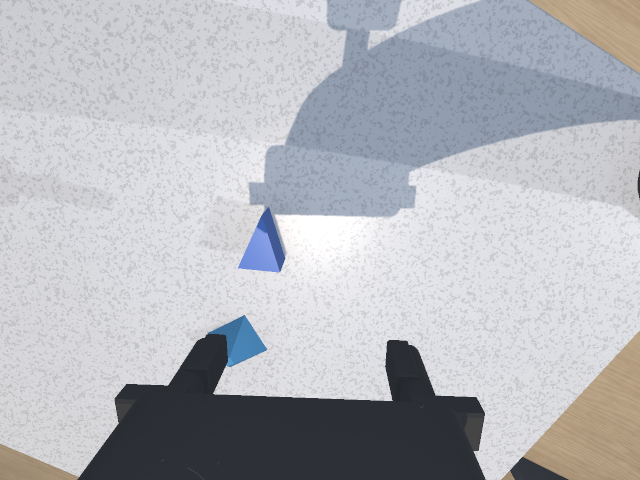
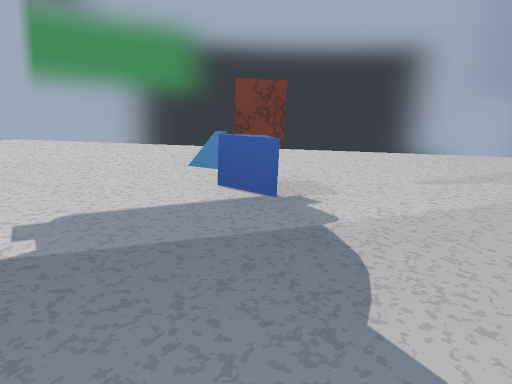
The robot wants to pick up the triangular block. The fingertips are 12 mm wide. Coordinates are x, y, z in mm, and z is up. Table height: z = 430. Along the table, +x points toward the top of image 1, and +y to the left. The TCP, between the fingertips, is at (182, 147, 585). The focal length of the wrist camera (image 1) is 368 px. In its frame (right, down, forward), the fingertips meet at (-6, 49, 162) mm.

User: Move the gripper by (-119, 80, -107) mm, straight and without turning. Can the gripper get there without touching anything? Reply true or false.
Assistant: true

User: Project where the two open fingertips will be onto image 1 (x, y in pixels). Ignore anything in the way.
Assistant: (178, 398) and (262, 401)

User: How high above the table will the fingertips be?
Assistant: 48 mm

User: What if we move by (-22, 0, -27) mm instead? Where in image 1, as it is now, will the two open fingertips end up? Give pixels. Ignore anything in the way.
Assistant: (244, 354) and (376, 359)

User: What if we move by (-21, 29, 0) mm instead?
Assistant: (168, 385) and (319, 391)

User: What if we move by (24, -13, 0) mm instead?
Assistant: (253, 299) and (419, 304)

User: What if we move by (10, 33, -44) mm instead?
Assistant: (189, 286) and (316, 290)
